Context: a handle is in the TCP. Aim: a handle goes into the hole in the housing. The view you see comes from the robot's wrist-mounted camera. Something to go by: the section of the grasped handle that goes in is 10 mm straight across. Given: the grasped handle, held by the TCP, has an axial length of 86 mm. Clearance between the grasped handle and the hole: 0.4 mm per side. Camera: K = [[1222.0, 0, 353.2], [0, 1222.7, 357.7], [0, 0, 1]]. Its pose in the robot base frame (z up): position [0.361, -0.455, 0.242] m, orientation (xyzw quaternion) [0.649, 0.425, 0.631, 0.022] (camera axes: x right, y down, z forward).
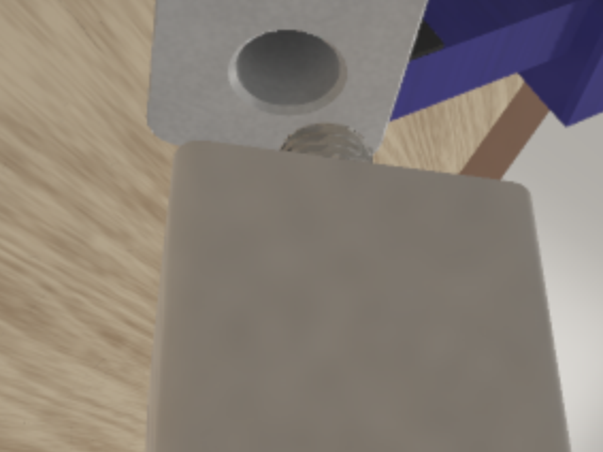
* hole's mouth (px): [288, 74]
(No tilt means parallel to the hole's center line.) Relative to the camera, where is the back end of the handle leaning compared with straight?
Toward the camera
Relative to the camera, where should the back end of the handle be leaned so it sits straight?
Away from the camera
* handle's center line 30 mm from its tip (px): [331, 376]
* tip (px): [324, 158]
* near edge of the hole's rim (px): [286, 34]
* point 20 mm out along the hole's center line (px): [288, 229]
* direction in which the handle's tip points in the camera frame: [-0.04, -0.73, 0.68]
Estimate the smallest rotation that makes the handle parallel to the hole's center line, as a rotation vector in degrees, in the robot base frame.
[-1, 7, 9]
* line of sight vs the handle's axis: 38°
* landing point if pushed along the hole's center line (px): [323, 104]
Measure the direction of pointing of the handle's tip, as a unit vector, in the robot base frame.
[0.19, 0.79, -0.58]
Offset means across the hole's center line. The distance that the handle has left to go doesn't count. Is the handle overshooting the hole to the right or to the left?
right
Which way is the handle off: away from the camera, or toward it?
away
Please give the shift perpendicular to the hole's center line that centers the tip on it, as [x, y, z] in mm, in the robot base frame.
[-3.8, -2.6, -3.3]
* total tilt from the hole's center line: 11°
